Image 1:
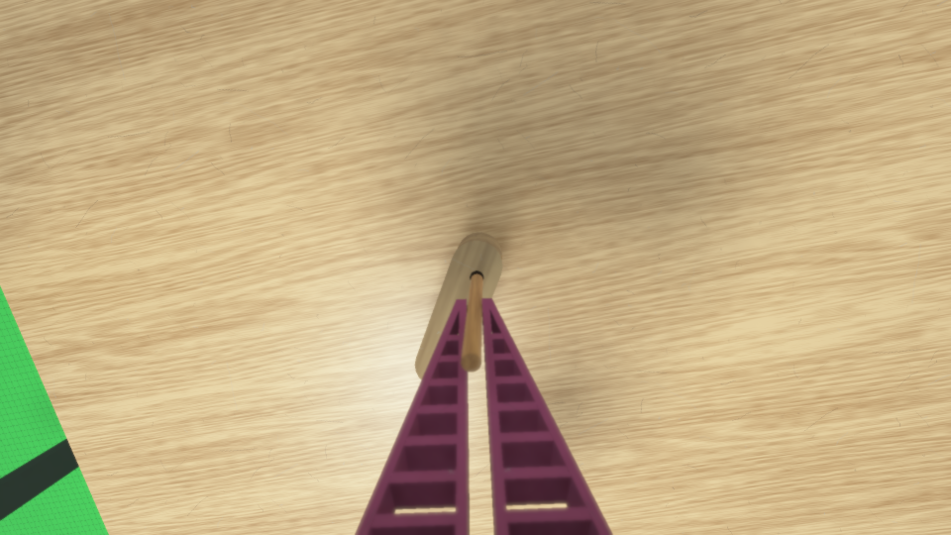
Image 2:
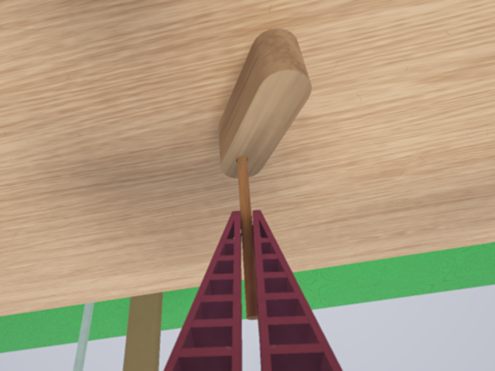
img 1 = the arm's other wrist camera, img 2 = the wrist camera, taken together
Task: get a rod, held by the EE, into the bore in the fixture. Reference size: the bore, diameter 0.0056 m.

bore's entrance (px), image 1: [476, 277]
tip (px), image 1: [476, 279]
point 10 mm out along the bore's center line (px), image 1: [475, 283]
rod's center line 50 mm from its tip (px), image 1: [473, 329]
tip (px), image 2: [242, 159]
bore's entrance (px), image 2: [242, 160]
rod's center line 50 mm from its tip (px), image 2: [249, 262]
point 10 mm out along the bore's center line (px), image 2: [243, 177]
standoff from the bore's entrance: 0.3 mm
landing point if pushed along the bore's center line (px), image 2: [241, 159]
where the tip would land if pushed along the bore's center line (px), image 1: [476, 279]
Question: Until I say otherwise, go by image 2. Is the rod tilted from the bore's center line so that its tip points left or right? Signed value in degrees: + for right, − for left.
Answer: 1.5
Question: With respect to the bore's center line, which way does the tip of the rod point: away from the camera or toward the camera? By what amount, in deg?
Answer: away, 2.1 deg
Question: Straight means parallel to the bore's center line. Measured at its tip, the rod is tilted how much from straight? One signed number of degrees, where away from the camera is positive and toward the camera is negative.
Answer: +2.1°
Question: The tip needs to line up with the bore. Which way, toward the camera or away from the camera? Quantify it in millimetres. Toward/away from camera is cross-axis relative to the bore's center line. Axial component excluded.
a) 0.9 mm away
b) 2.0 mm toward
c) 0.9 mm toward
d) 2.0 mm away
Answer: a
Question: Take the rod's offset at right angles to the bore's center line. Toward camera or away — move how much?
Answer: 0.9 mm away from the camera.
